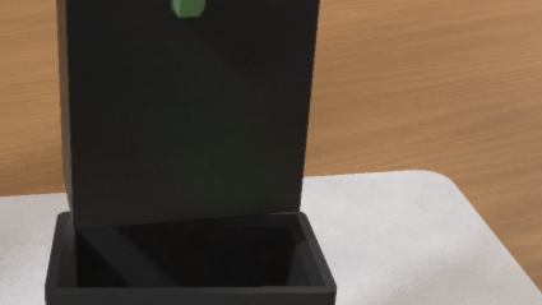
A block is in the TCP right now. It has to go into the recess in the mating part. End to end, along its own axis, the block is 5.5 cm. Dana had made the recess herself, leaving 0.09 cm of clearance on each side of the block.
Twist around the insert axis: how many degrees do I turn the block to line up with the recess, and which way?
9°, clockwise
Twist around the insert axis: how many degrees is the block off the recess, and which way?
9°, counterclockwise
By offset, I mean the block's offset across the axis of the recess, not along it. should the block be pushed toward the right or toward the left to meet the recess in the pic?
toward the right
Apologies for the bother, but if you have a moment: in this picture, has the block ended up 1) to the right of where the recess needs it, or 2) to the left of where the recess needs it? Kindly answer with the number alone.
2
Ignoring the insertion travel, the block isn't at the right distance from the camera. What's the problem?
It's too far from the camera.
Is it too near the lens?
No
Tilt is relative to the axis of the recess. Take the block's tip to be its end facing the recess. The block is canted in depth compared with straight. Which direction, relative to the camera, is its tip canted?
Away from the camera
